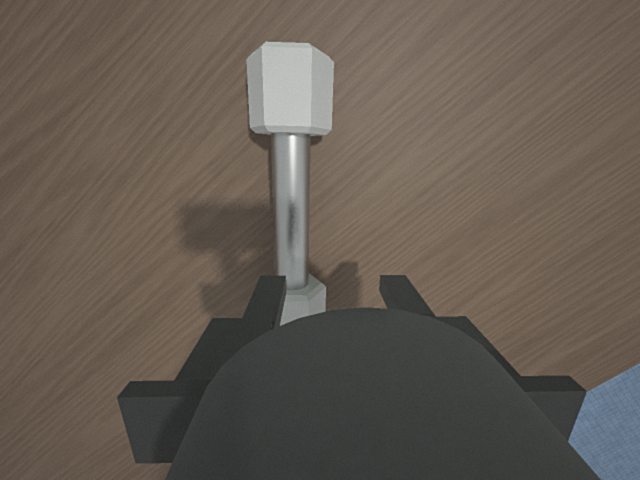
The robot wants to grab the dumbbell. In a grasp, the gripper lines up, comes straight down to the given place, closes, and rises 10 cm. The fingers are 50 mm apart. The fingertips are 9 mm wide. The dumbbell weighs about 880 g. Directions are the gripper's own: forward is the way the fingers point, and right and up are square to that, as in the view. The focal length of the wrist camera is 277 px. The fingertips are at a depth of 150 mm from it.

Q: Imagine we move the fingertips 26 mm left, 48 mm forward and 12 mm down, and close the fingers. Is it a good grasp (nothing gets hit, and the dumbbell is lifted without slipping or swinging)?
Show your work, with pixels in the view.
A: Open fingertips: (257, 266) and (327, 266)
Their height above the table: 19 mm
Way in: clear.
The fingers overlap it by 15 mm from their tips.
Width at the pads: 23 mm
Once gripped, the pads press on it head-on.
Weight: about 880 g
Center of mass: (291, 214), 39 mm horizontally from the middle of where it's gripped
That's more twist than the pads can resist.
Answer: No.

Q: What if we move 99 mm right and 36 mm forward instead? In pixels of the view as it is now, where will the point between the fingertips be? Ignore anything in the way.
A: (476, 256)

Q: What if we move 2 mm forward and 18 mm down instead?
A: (332, 309)

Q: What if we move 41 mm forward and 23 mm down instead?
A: (328, 285)

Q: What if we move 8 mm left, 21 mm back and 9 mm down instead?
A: (317, 319)

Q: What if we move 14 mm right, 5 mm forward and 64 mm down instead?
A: (352, 370)

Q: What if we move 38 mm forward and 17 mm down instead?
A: (328, 278)

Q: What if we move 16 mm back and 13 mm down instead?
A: (334, 319)
